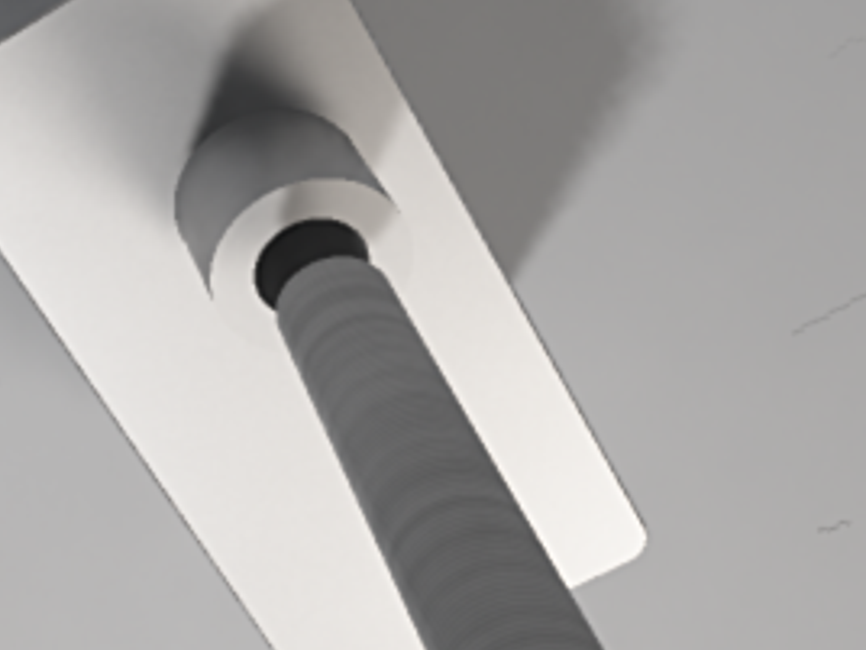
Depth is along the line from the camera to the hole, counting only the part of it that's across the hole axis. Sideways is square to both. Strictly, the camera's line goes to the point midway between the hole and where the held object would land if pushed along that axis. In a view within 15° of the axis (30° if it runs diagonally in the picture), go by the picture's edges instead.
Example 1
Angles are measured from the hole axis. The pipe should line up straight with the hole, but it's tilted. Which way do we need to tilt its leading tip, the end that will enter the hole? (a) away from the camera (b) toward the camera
b

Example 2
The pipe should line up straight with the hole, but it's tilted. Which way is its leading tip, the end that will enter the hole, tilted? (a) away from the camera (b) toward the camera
a
